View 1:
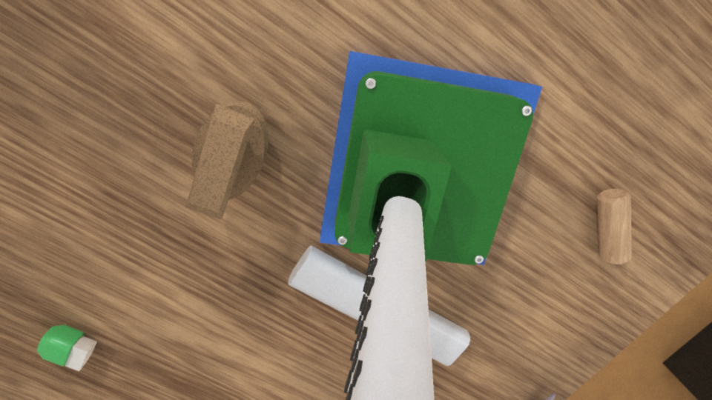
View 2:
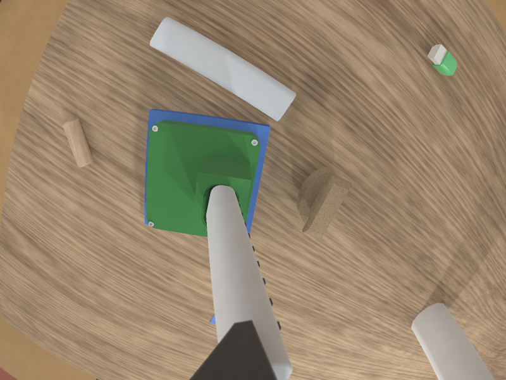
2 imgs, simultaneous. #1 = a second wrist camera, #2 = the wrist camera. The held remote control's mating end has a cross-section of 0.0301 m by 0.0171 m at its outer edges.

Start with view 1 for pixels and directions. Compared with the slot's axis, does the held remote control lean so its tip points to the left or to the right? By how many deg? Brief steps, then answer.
Tip at (397, 226)
50 mm back along its center line: (393, 287)
If it were straight, that would be at (415, 289)
The difference has a component of 20.3 px to the left
At about 2.89 px/mm, that's 20.3 / 2.89 = 7.0 mm
Its rear end leans asin(7.0 / 50) = 8° that way, so its tip points to the right
Answer: 8° right
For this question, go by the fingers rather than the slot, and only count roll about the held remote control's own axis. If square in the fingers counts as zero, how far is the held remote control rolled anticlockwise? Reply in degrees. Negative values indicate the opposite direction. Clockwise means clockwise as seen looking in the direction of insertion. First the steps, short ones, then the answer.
Across its tip, its midline runs from (380, 222) to (414, 231)
Square in the fingers, that would run from (380, 229) to (415, 224)
So it's rolled about 28° clockwise
Answer: -28
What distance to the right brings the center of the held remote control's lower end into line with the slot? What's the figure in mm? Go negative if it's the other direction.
2.8
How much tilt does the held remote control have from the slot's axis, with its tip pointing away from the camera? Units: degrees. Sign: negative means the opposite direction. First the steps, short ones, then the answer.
Tip at (397, 226)
50 mm back along its center line: (393, 287)
If it were straight, that would be at (415, 289)
The difference has a component of 7.2 px nearer to the camera
At about 2.43 px/mm, that's 7.2 / 2.43 = 3.0 mm
Its rear end leans asin(3.0 / 50) = 3° that way, so its tip points further from the camera
Answer: 3
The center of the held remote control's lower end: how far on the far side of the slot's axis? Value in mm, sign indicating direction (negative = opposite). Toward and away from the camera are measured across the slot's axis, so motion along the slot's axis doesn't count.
5.0
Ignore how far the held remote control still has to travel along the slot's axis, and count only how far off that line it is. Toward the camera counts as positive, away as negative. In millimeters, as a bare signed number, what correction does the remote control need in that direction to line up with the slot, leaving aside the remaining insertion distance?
5.0
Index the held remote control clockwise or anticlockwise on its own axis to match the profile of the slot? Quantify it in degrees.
4° anticlockwise
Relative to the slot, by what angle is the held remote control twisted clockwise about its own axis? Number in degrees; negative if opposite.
4
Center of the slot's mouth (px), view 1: (399, 210)
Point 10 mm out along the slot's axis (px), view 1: (402, 219)
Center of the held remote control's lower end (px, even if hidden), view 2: (220, 205)
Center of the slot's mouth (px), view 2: (219, 208)
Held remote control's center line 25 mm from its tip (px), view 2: (223, 222)
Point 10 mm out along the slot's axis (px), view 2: (218, 215)
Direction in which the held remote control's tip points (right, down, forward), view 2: [-0.18, -0.38, 0.91]
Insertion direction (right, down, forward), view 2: [-0.03, -0.38, 0.93]
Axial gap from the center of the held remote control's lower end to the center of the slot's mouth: 5.8 mm
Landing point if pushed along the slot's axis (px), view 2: (221, 201)
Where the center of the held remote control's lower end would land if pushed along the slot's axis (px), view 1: (396, 221)
